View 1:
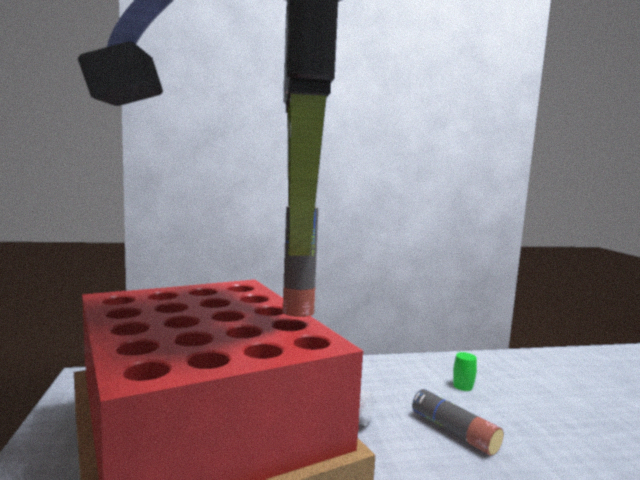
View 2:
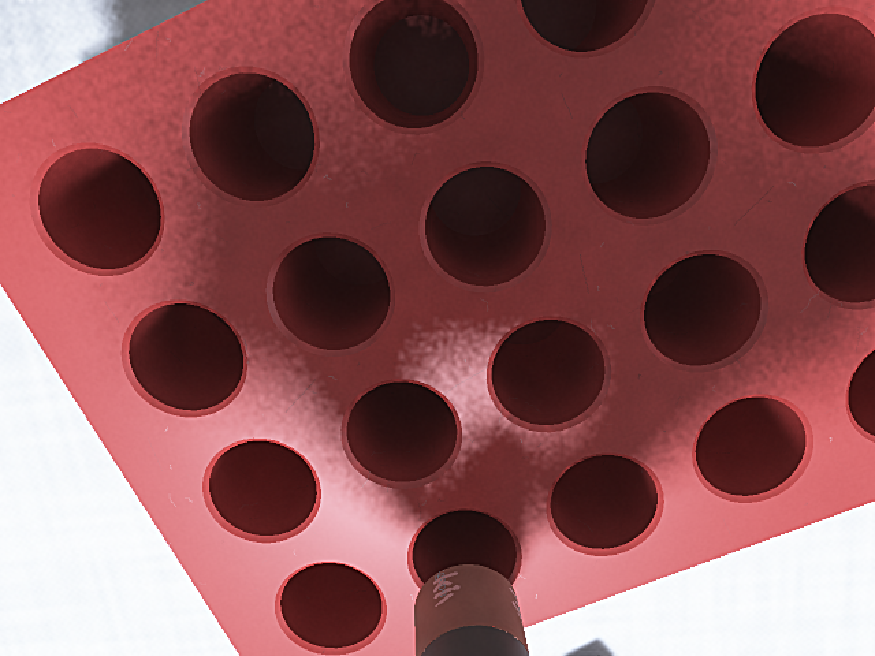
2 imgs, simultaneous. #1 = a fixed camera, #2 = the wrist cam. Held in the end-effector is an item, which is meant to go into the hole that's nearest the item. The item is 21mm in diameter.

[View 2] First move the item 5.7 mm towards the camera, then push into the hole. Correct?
No. Tilt the item's back end 3.1° left, pivoting on its tip. Then make that move, and guide it straight in.
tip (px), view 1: (298, 312)
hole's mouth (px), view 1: (289, 324)
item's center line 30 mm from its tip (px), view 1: (300, 268)
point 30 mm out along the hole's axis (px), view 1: (290, 280)
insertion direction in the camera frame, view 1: [-0.05, 0.98, 0.17]
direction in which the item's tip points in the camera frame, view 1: [-0.04, 0.99, 0.11]
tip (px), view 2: (466, 607)
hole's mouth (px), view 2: (464, 558)
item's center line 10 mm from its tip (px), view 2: (470, 642)
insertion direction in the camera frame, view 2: [0.00, -0.31, 0.95]
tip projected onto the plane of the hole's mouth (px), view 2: (465, 581)
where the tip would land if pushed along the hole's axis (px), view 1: (297, 324)
